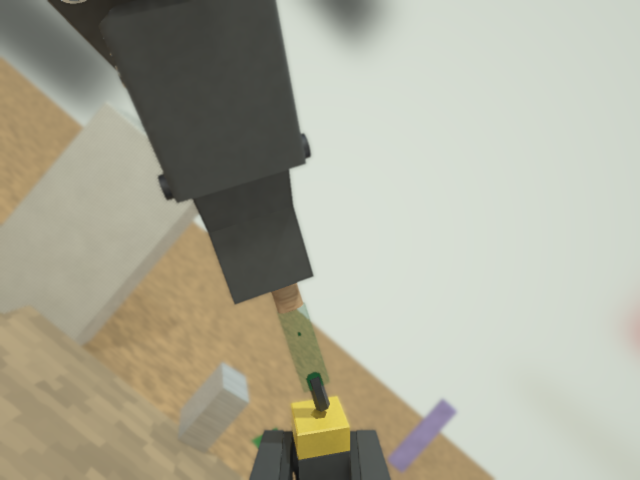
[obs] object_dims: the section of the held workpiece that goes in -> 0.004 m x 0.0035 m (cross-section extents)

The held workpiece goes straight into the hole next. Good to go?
No. Tilt the held workpiece's tail end 15° to the right and 2° nearer to the camera, pivoting on its leading end. Twist it 3° clockwise, as seen from its tail end. Shift the held workpiece 1.2 mm to the left. Then guide it straight in.

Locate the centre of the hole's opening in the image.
(318, 413)

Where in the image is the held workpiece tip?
(323, 407)

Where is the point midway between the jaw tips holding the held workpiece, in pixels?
(269, 279)

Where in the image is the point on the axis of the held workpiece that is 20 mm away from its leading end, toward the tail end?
(301, 340)

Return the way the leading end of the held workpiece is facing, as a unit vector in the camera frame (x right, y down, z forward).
[0.28, 0.94, 0.22]

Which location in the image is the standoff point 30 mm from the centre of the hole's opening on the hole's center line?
(315, 309)

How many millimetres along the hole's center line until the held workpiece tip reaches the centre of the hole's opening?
1.8 mm

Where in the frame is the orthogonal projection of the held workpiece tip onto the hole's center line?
(318, 407)

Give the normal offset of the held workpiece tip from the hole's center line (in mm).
1.2
